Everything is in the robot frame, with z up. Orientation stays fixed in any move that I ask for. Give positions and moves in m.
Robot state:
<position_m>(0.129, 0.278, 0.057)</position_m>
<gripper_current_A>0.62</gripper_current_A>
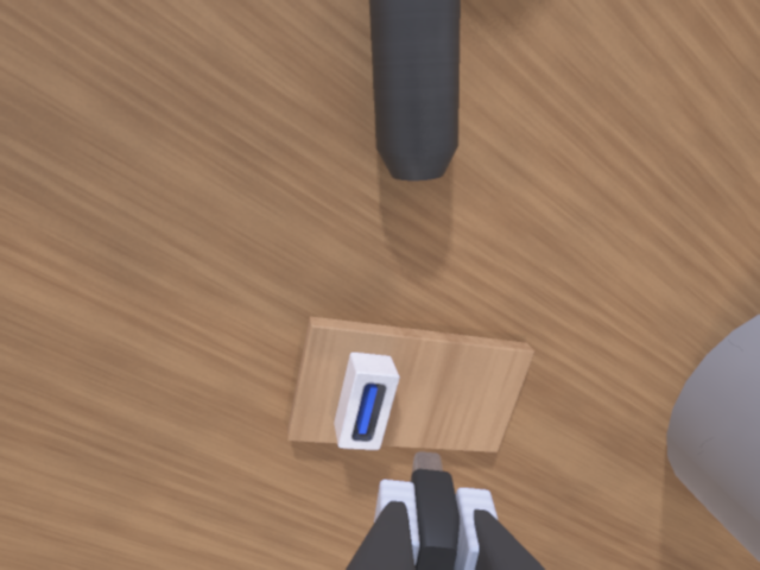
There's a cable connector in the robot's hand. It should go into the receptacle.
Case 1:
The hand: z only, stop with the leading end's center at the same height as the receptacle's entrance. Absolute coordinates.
(0.129, 0.278, 0.029)
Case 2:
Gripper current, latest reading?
0.62 A
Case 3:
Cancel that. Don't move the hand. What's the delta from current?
(0.000, 0.000, 0.000)
